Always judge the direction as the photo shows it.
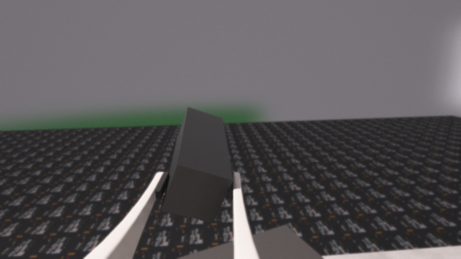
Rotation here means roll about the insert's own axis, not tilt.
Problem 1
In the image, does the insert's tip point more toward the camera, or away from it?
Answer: Away

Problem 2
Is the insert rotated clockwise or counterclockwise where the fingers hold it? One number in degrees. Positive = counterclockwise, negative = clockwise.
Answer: -21.2
